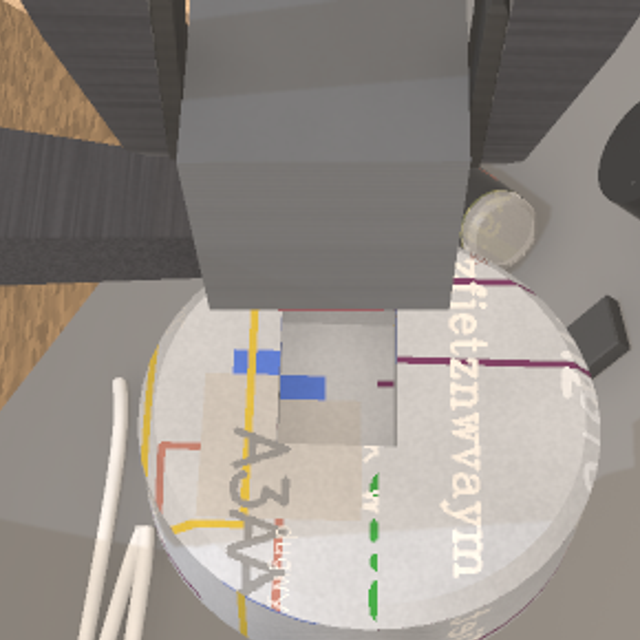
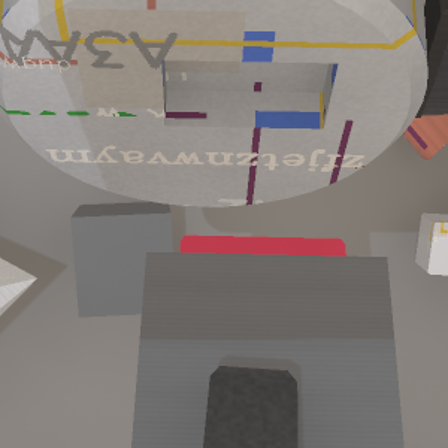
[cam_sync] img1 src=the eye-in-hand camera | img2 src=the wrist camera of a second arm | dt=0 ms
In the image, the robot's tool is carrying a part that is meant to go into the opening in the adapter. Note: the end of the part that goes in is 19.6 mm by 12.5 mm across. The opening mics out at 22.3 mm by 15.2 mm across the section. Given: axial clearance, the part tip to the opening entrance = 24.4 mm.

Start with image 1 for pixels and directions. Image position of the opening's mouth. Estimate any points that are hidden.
(338, 370)
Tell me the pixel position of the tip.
(332, 243)
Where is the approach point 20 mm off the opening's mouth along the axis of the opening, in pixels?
(343, 277)
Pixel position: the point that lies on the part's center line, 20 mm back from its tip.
(328, 122)
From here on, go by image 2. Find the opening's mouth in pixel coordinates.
(247, 96)
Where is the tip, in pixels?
(259, 259)
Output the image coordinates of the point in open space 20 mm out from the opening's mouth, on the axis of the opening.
(247, 232)
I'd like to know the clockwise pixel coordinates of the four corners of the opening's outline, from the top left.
(161, 60), (338, 63), (323, 129), (165, 126)
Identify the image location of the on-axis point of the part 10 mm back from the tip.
(259, 333)
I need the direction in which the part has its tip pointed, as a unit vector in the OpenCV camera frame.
[0.02, -0.94, 0.35]
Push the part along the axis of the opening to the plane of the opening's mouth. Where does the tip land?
(259, 90)
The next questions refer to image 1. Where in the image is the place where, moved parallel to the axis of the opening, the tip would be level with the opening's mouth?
(327, 359)
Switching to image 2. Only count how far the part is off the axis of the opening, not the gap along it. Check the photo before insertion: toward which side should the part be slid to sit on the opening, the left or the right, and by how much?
The left, 1.6 mm
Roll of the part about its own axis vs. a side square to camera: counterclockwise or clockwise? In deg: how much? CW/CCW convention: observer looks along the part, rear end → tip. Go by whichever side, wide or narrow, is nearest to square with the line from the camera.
4° clockwise
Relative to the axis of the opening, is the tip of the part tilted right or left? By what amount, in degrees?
0°
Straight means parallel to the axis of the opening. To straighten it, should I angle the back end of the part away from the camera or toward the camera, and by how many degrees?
Away from the camera, 3 degrees
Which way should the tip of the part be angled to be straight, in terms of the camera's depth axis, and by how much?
Toward the camera, 3°
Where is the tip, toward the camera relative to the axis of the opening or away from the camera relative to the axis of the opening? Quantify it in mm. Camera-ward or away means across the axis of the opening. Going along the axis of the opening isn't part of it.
1.3 mm toward
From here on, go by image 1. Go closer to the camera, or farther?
Closer.
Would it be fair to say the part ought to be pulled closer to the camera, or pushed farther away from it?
pulled
